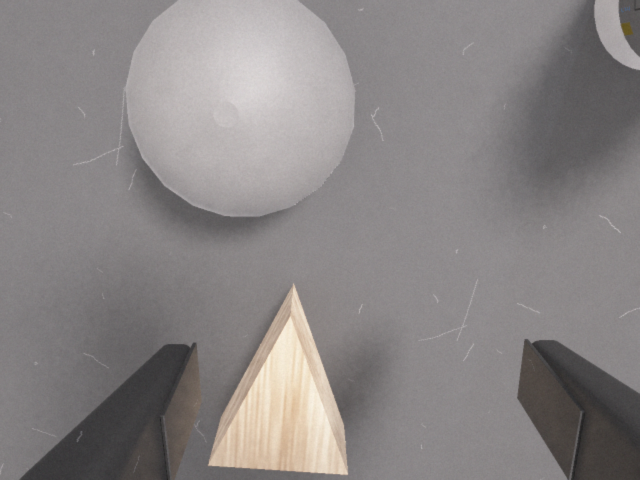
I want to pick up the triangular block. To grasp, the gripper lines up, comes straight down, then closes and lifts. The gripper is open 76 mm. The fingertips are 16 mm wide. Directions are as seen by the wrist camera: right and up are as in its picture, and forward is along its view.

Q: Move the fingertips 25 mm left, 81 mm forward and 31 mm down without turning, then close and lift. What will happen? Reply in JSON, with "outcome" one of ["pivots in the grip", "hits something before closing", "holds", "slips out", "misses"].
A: {"outcome": "holds"}

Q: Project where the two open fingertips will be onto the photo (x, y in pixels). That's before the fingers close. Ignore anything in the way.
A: (184, 398) and (378, 396)

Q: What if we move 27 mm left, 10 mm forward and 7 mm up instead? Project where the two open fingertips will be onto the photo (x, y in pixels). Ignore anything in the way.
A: (103, 333) and (400, 330)

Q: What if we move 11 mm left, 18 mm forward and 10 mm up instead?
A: (175, 318) and (456, 315)

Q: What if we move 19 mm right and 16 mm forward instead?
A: (285, 356) and (569, 353)

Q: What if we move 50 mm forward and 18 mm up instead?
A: (234, 280) and (462, 277)

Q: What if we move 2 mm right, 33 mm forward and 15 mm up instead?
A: (231, 294) and (484, 291)

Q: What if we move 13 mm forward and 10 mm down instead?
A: (211, 396) and (500, 392)

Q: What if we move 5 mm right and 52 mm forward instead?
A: (250, 333) and (476, 330)
